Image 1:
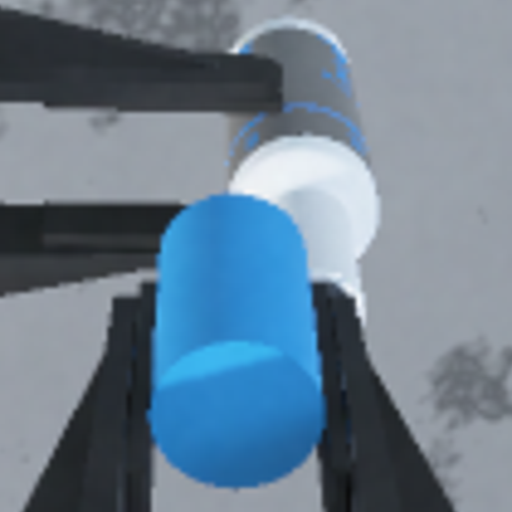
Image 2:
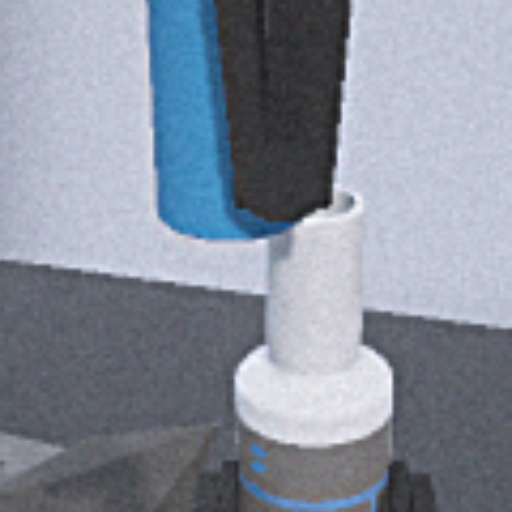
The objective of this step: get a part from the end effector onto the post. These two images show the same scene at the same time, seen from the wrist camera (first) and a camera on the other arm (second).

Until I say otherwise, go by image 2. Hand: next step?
Move the part 9 mm right and 9 mm away from the camera. Then slide it straight on.

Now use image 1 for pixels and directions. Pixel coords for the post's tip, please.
[315, 314]

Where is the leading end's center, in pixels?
[233, 257]

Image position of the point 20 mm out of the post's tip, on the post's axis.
[329, 430]

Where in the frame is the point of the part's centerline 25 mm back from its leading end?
[236, 403]

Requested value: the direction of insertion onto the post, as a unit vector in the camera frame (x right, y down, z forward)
[0.00, -0.35, 0.94]

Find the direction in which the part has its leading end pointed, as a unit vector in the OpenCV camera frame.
[0.00, -0.35, 0.94]

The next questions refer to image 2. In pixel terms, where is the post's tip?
[315, 201]

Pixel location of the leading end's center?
[233, 210]

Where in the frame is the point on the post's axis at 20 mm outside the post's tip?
[316, 19]

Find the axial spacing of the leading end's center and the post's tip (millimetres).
3 mm

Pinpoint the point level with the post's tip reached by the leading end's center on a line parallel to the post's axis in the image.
[233, 238]

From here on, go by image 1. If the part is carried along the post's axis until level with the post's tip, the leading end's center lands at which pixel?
[232, 242]

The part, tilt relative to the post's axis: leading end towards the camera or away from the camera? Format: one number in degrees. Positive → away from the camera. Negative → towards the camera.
0
